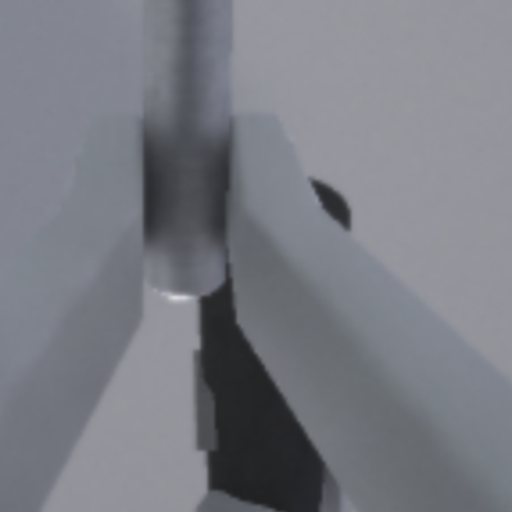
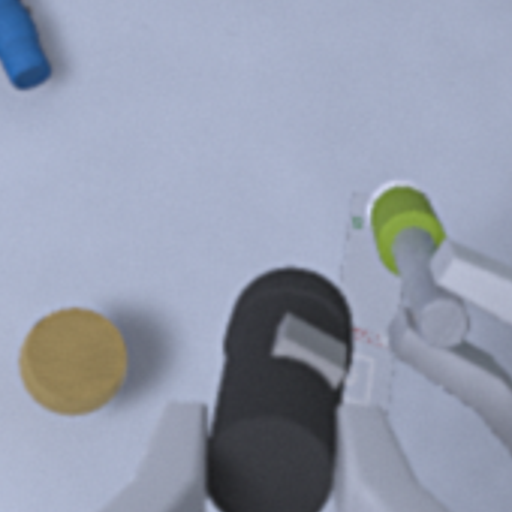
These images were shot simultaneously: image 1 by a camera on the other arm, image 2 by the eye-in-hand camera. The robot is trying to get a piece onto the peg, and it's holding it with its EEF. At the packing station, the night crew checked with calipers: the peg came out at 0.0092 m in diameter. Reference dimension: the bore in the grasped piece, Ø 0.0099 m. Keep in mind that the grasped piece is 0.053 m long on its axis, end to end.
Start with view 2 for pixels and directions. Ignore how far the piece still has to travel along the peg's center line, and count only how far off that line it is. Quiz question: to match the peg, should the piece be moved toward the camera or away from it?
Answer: Away from it

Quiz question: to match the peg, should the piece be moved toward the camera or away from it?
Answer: Away from it

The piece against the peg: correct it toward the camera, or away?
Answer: away

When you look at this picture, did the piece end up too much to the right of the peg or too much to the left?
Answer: left

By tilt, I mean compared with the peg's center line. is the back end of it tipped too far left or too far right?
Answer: left

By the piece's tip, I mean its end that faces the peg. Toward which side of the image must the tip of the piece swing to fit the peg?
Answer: Left

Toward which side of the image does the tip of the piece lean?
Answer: Right
